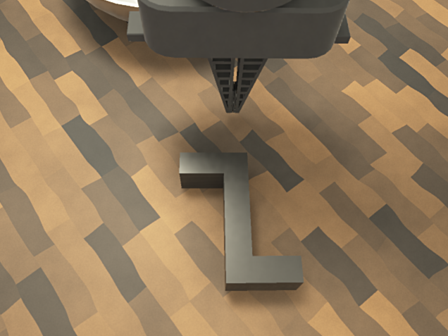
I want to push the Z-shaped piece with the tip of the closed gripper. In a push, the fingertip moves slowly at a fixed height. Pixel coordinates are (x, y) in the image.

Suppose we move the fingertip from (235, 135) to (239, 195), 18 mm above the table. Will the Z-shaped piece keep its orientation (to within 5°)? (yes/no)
yes
